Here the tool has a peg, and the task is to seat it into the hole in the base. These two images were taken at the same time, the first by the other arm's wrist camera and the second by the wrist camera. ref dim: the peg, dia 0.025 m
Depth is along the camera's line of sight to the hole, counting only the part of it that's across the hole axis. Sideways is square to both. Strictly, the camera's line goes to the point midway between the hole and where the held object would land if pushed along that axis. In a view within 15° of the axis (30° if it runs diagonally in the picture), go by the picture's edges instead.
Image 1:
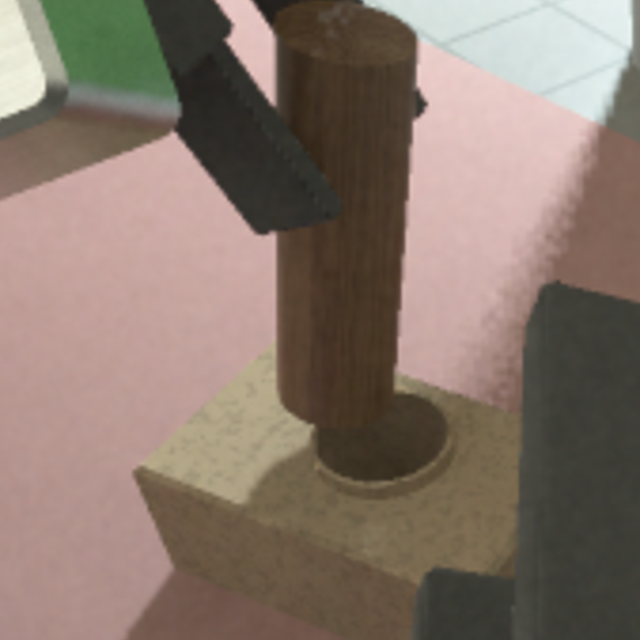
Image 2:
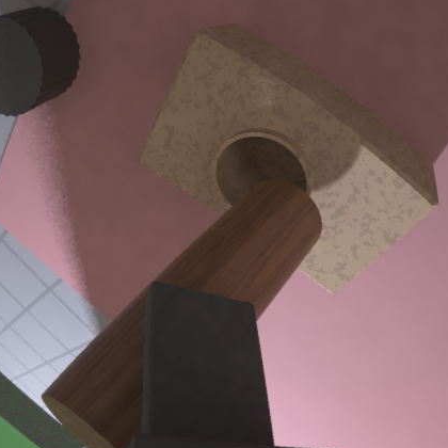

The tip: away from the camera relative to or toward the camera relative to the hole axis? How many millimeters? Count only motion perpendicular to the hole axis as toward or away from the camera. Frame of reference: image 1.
9.8 mm away
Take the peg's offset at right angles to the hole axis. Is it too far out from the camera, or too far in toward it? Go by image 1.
Too far out from the camera, 9.8 mm.
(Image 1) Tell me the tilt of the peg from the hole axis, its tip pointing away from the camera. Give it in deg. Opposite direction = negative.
0
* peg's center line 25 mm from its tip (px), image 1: [339, 300]
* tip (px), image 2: [283, 216]
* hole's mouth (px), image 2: [260, 180]
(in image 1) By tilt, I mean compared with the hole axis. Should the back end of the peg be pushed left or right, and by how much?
Left, 12°
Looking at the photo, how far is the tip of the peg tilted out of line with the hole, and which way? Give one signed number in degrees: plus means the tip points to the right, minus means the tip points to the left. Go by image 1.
-12°
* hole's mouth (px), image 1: [382, 435]
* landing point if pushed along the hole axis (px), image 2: [288, 207]
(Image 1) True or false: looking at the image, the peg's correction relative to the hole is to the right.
True
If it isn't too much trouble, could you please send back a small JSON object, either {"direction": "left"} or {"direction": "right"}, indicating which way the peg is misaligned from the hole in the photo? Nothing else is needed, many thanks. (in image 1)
{"direction": "left"}
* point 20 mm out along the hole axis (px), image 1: [367, 367]
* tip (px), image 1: [336, 392]
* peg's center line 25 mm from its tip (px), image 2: [241, 262]
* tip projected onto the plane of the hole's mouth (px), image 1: [342, 413]
